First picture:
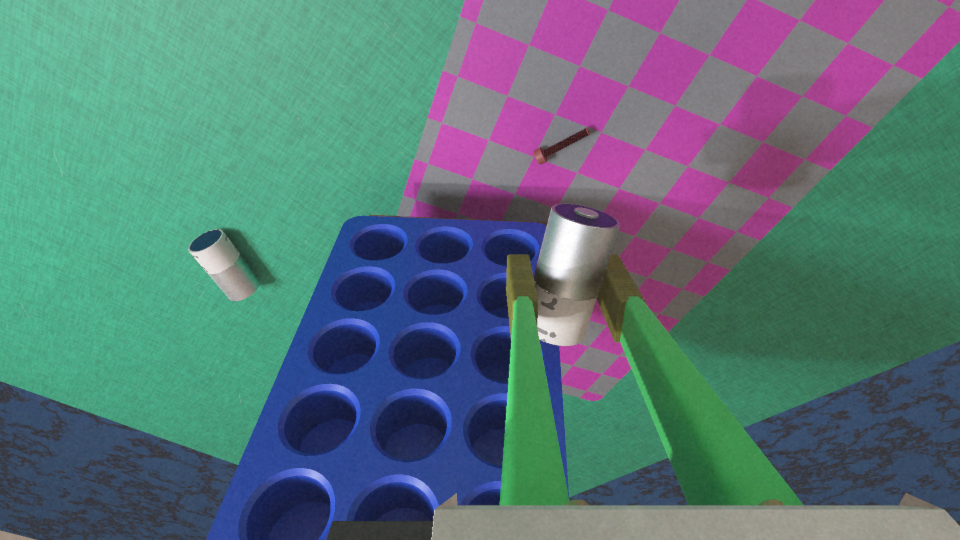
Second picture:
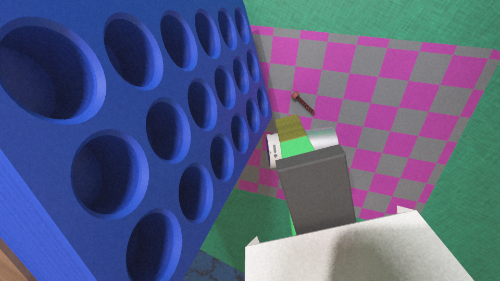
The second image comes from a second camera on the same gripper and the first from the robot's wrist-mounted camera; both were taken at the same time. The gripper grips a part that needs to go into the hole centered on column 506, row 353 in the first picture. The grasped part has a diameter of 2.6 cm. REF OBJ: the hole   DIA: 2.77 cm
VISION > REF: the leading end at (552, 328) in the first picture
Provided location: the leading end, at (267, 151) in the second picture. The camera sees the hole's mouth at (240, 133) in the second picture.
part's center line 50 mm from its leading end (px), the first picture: (585, 214)
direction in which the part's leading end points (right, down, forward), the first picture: [-0.19, 0.89, 0.41]
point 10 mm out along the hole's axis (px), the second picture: (252, 131)
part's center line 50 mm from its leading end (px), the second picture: (333, 143)
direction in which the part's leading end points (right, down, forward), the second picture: [-0.99, 0.12, 0.01]
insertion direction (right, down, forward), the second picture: [-0.92, 0.12, 0.37]
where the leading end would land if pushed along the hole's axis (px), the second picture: (247, 153)
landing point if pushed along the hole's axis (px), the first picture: (549, 353)

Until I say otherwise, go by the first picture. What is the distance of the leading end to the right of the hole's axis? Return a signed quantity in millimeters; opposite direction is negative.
18

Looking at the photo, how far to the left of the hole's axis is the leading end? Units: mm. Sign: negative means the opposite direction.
-18

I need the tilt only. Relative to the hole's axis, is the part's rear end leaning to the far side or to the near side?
far side

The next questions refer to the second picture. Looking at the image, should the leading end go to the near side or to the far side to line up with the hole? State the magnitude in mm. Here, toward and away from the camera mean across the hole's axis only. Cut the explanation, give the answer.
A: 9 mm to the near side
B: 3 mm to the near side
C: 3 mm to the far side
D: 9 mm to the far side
A

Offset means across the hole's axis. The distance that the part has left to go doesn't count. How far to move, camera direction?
9 mm toward the camera.
